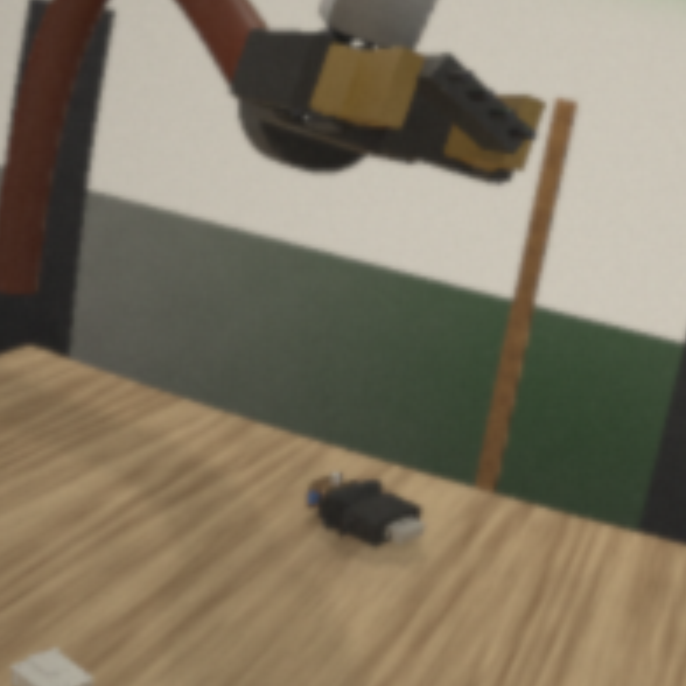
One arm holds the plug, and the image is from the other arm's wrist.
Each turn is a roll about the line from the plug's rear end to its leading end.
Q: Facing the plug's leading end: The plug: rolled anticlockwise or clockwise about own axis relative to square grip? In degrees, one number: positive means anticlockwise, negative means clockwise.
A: -21
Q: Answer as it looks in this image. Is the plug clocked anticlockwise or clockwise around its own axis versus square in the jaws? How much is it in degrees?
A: Clockwise, 21°
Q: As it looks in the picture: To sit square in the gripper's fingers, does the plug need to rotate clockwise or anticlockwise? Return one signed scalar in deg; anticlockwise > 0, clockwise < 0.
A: 21
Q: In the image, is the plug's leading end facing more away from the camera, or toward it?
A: Toward
